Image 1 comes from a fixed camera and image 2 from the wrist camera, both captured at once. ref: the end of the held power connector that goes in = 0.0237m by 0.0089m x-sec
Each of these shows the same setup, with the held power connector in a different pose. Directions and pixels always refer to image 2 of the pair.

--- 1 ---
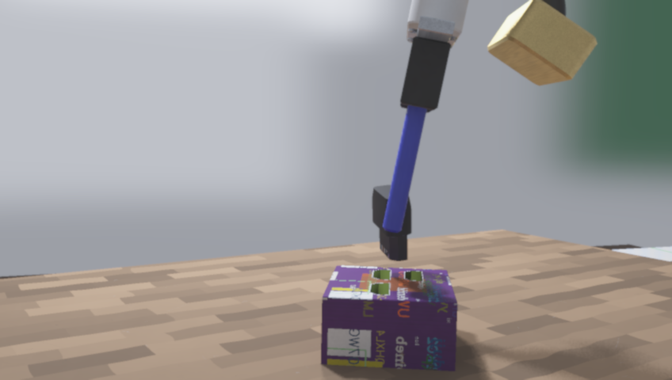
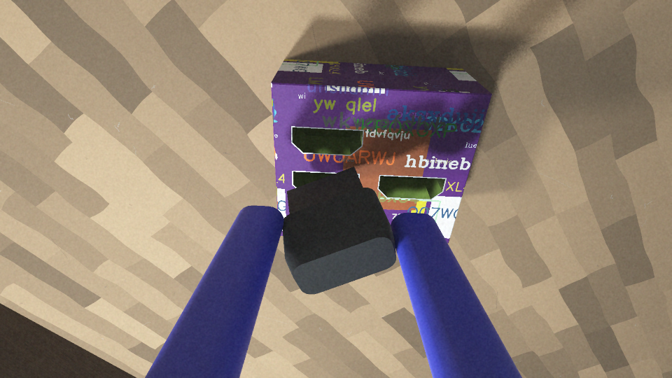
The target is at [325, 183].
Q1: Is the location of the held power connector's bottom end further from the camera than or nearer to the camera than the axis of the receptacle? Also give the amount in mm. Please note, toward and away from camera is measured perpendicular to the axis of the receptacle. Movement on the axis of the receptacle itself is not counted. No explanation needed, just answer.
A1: Nearer, 5 mm

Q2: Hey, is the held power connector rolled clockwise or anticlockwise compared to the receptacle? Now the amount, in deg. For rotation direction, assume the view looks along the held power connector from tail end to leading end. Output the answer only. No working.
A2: Anticlockwise, 20°
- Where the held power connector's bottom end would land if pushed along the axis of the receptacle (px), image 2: [325, 171]
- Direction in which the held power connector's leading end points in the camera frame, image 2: [-0.18, -0.58, 0.80]

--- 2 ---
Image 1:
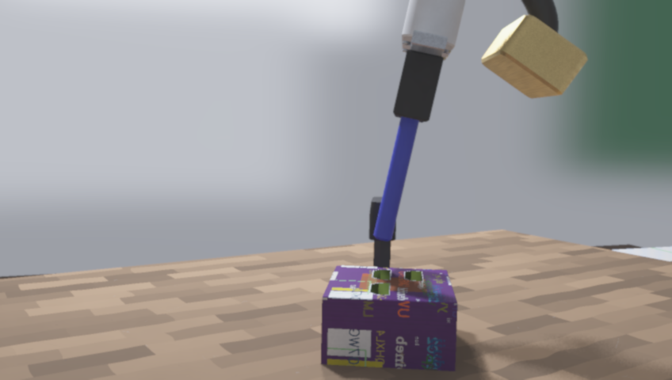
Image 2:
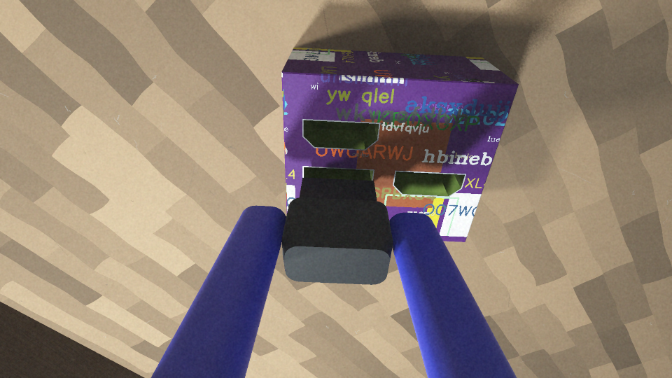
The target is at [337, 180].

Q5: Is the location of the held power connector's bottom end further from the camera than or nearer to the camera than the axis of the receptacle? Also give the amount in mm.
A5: 0 mm

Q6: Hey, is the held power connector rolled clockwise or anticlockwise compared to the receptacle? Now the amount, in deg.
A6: 0°
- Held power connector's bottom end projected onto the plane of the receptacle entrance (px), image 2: [337, 180]
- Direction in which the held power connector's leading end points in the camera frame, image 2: [0.01, -0.56, 0.83]

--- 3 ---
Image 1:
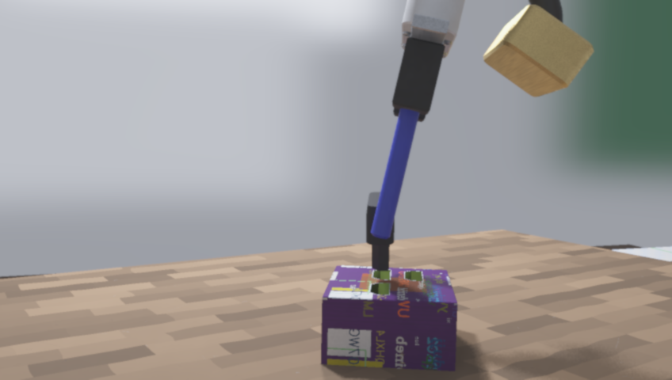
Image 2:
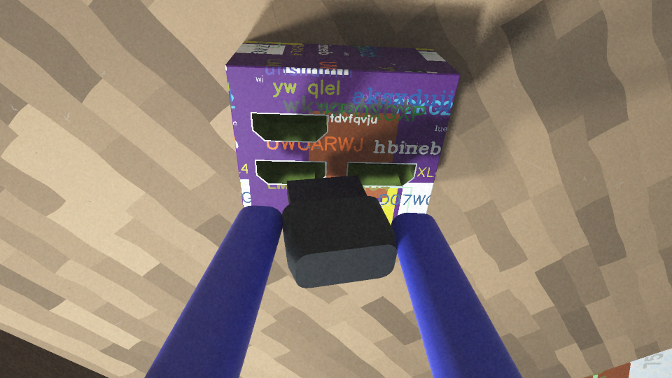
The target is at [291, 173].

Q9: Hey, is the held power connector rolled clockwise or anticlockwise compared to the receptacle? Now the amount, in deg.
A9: 0°
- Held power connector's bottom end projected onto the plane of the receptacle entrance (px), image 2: [322, 174]
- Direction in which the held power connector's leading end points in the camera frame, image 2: [-0.21, -0.58, 0.79]

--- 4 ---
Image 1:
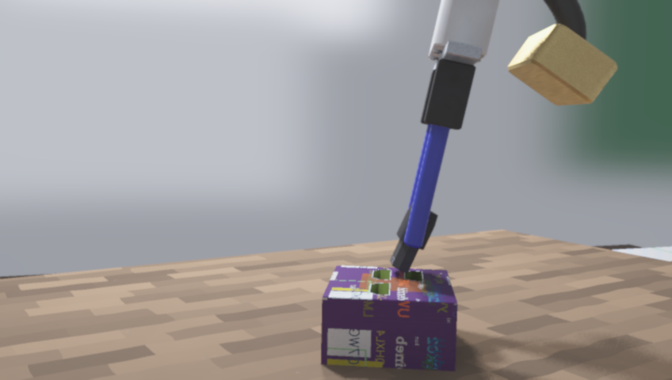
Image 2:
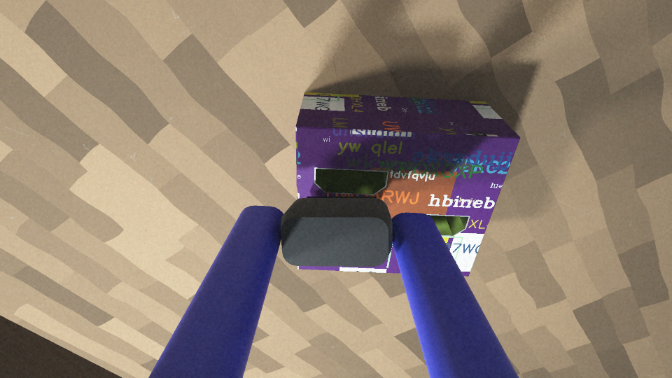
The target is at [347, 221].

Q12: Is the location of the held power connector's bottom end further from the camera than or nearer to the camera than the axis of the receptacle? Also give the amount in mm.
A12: Nearer, 9 mm

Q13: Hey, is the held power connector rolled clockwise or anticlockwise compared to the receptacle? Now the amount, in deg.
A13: Anticlockwise, 5°
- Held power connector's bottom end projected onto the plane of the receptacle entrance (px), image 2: [341, 201]
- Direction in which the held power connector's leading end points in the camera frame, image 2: [0.07, -0.18, 0.98]

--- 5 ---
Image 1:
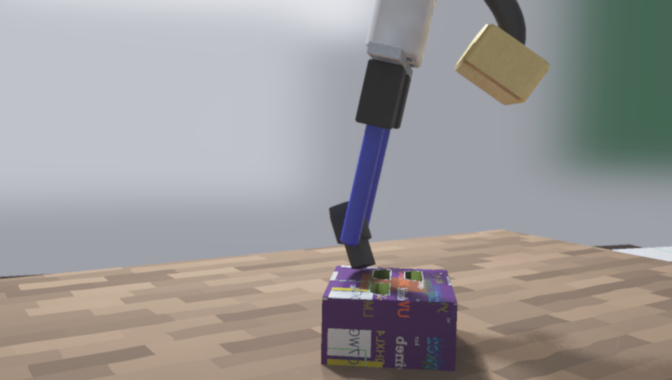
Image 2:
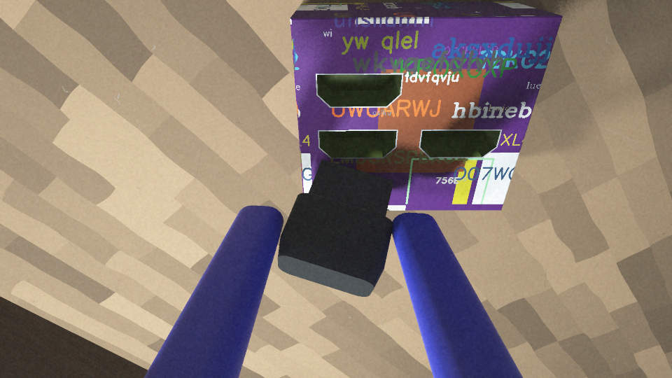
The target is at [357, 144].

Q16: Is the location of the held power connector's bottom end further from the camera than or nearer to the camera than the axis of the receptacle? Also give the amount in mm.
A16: Further, 10 mm

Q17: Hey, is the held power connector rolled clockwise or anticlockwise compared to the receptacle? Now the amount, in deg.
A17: Clockwise, 10°
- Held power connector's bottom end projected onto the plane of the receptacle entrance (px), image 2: [355, 172]
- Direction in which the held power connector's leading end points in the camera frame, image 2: [0.27, -0.78, 0.56]

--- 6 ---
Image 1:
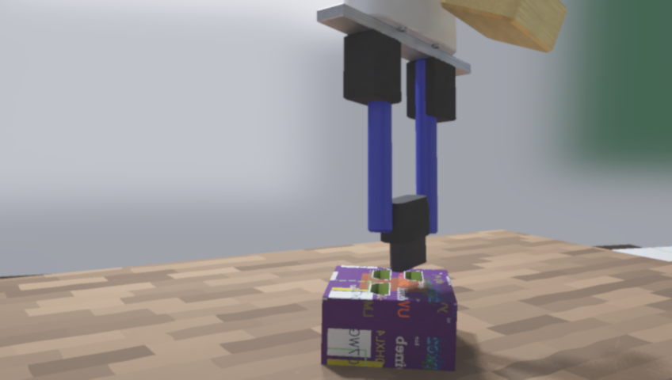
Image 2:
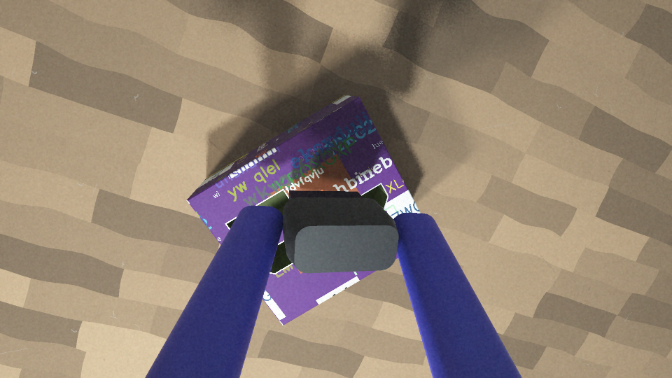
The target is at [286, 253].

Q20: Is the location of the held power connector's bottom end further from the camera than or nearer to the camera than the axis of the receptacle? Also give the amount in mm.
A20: Nearer, 21 mm

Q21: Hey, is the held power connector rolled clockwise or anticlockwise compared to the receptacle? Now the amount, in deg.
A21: Clockwise, 34°
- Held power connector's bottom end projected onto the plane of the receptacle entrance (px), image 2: [320, 195]
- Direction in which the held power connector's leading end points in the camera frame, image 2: [-0.21, -0.29, 0.93]
